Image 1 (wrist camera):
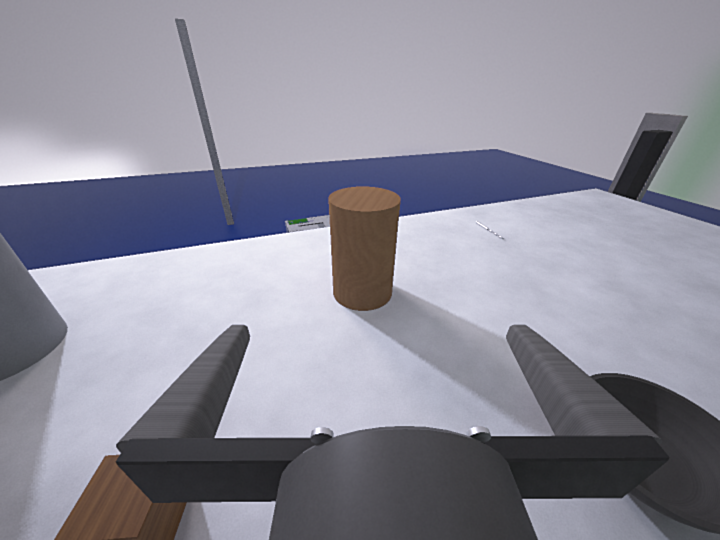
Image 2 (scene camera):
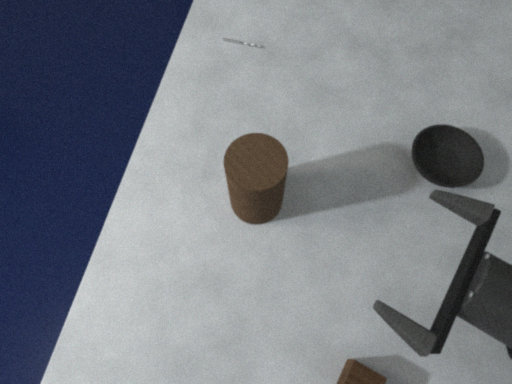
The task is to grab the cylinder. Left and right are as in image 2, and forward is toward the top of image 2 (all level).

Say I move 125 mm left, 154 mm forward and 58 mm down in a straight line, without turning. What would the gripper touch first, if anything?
The cylinder
